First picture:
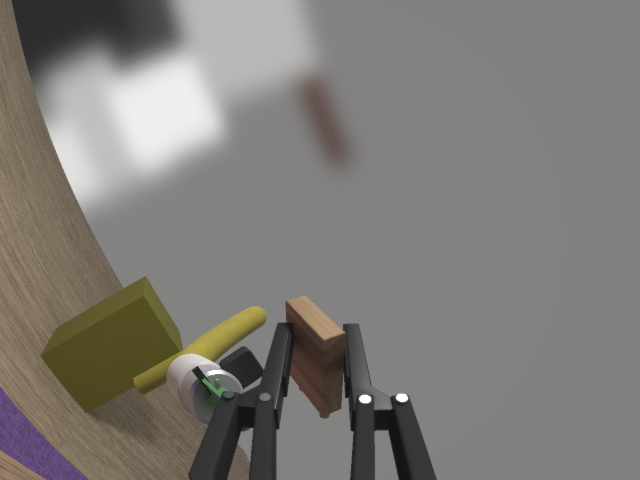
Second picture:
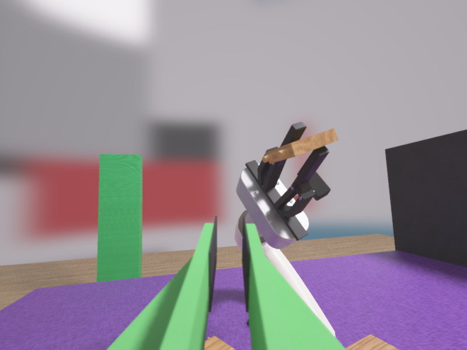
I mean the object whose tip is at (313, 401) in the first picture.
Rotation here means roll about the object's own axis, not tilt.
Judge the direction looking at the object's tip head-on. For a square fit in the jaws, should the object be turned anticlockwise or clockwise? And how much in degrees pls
31° anticlockwise
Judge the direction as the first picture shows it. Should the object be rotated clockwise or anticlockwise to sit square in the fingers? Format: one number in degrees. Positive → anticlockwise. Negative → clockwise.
-31
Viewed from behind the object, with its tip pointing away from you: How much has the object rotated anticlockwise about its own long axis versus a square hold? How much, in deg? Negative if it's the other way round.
+31
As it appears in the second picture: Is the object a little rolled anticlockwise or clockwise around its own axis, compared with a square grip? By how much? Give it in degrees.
31° clockwise
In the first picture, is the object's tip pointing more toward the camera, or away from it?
away
